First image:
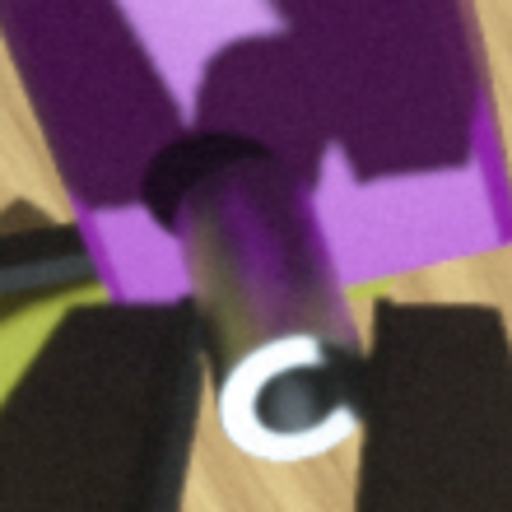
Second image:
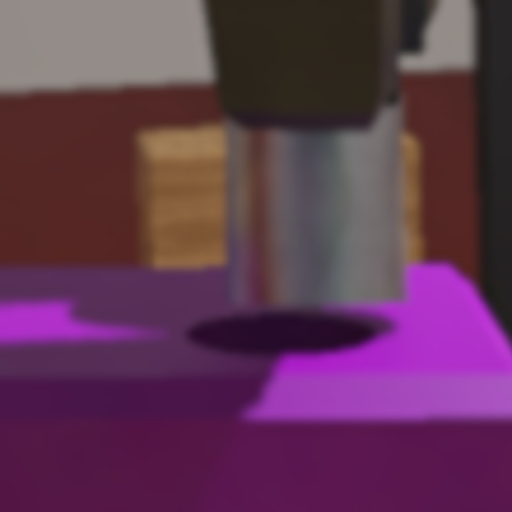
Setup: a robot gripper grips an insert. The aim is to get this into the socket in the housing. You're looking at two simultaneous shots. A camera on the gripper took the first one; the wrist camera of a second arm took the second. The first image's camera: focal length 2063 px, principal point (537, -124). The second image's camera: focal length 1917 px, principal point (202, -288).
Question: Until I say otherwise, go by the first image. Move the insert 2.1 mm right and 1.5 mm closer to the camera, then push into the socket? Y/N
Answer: No. That move goes the wrong way. Tilt the insert's tail end 9° left and 3° farther from the camera, pivoting on its tip. Move the insert 2.1 mm left and 1.5 mm closer to the camera. Then push it straight in.
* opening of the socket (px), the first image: (214, 189)
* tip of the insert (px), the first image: (245, 217)
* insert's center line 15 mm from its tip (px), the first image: (284, 354)
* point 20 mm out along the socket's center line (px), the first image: (212, 390)
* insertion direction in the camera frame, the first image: [-0.13, -0.48, 0.87]
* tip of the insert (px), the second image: (317, 301)
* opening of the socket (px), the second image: (280, 333)
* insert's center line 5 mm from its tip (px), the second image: (315, 204)
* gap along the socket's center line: 1.3 mm
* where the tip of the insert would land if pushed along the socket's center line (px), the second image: (317, 326)
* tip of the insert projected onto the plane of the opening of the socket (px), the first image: (245, 205)

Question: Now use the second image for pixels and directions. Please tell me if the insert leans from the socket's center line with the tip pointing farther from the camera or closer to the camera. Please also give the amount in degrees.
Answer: closer, 9°

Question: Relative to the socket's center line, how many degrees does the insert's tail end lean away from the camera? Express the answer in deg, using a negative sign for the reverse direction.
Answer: 9
